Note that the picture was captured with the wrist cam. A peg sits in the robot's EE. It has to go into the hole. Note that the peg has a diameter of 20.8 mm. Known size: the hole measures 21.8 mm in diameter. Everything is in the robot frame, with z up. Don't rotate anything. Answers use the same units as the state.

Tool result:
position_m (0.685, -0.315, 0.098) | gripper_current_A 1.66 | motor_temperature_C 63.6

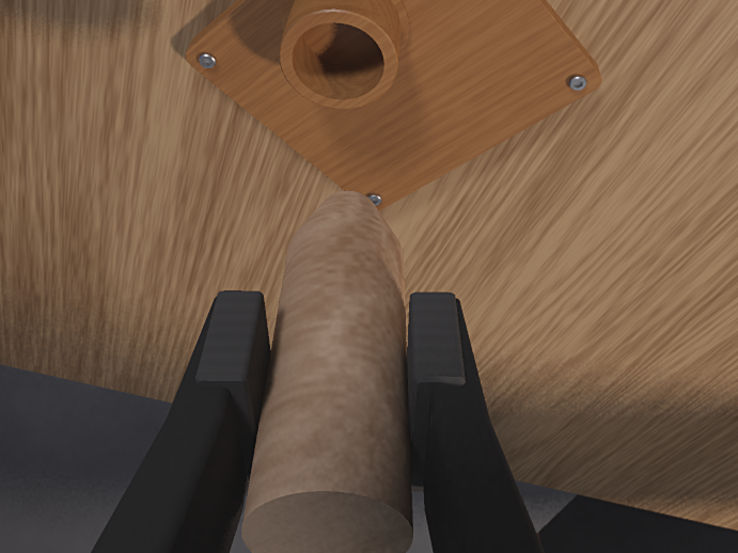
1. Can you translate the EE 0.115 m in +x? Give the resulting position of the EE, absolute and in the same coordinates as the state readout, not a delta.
(0.800, -0.315, 0.098)
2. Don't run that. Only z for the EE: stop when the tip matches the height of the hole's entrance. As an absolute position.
(0.685, -0.315, 0.056)
